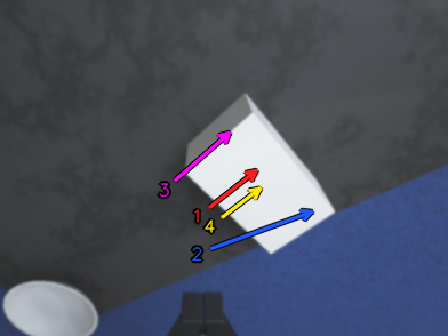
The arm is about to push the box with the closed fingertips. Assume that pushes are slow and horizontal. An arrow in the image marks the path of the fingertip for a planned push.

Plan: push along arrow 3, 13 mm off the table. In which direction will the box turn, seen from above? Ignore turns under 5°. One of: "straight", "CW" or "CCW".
CW
